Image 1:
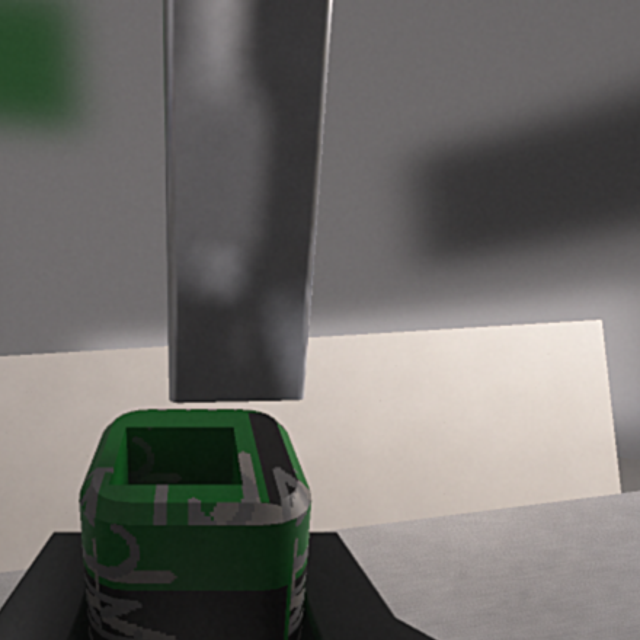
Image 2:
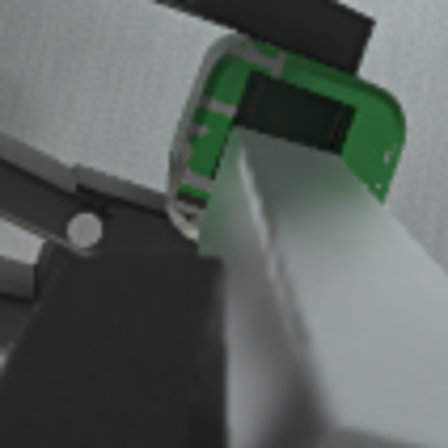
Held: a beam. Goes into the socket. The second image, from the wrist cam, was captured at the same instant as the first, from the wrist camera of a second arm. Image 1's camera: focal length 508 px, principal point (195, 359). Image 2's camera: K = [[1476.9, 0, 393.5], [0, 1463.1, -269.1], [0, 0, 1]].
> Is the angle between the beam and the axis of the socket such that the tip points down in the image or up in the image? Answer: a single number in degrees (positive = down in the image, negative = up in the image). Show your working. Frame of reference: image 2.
Tip at (270, 199)
50 mm back along its center line: (298, 272)
If it were straight, that would be at (299, 272)
The difference has a component of 0.1 px down in the image
At about 11.12 px/mm, that's 0.1 / 11.12 = 0.0 mm
Its rear end leans asin(0.0 / 50) = 0° that way
Answer: 0
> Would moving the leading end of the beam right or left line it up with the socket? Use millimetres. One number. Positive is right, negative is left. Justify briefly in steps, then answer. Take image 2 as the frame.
Tip at (270, 199), socket at (284, 143)
Gap along the axis ≈ 10.2 mm
Pushed straight in, it lands at (266, 189)
Its miss has a component of 17.8 px left
Scale that way ≈ 7.49 px/mm
Offset = 17.8 / 7.49 = 2.4 mm
Answer: 2.4
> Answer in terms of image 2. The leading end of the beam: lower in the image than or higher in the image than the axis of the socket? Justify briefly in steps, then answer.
Tip at (270, 199), socket at (284, 143)
Gap along the axis ≈ 10.2 mm
Pushed straight in, it lands at (266, 189)
Its miss has a component of 46.0 px down in the image
Scale that way ≈ 7.68 px/mm
Offset = 46.0 / 7.68 = 6.0 mm
Answer: lower
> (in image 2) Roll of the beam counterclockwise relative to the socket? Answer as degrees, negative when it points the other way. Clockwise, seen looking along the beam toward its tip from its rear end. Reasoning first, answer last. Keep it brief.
Across its tip, its midline runs from (213, 183) to (326, 216)
Matched to the socket, that would run from (214, 180) to (325, 219)
So it's rolled about 3° counterclockwise
Answer: 3
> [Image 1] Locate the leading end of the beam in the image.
(229, 378)
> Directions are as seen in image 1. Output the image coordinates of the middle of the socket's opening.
(178, 452)
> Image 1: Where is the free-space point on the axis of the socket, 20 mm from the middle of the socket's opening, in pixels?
(176, 299)
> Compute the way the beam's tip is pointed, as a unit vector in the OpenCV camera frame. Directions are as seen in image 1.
[0.00, 0.95, 0.31]
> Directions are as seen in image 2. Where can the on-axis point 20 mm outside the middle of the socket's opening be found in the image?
(295, 159)
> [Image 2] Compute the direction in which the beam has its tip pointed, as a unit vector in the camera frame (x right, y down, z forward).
[-0.13, 0.18, 0.98]
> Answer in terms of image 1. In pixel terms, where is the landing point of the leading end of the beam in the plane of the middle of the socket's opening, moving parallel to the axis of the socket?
(228, 453)
